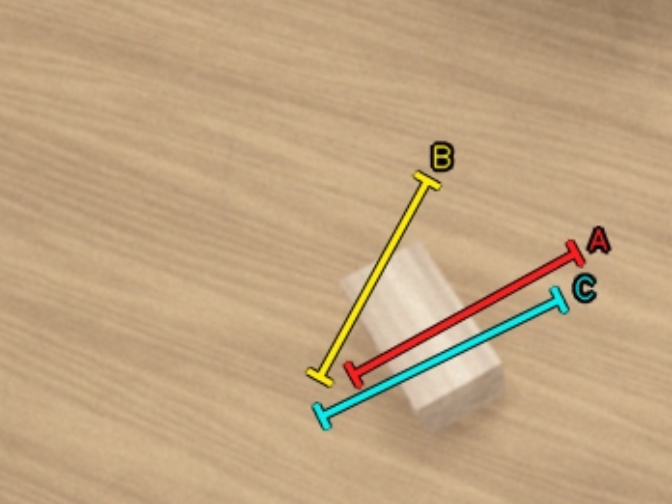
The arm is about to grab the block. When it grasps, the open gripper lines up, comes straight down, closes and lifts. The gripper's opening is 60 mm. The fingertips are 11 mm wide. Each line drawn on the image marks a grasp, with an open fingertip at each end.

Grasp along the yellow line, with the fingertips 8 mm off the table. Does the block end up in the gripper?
No
